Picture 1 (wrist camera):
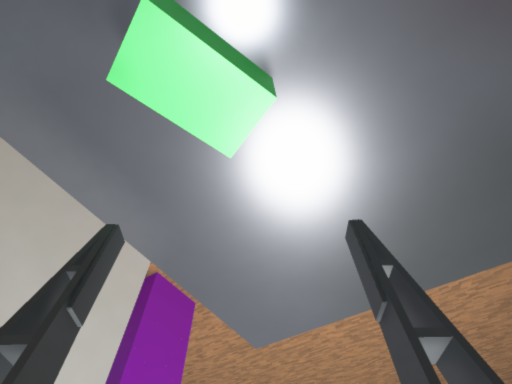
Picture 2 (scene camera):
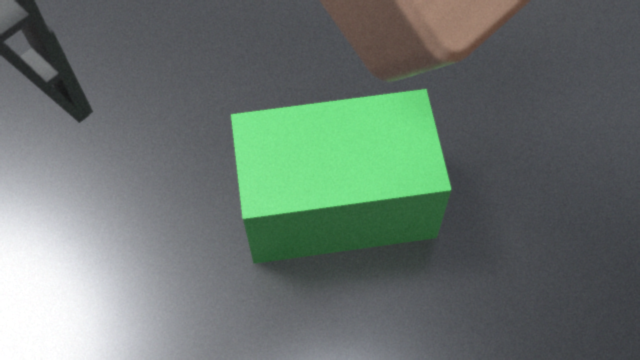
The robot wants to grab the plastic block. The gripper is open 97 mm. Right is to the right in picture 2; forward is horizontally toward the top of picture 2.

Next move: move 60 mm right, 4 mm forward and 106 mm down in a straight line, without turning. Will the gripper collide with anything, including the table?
Yes.
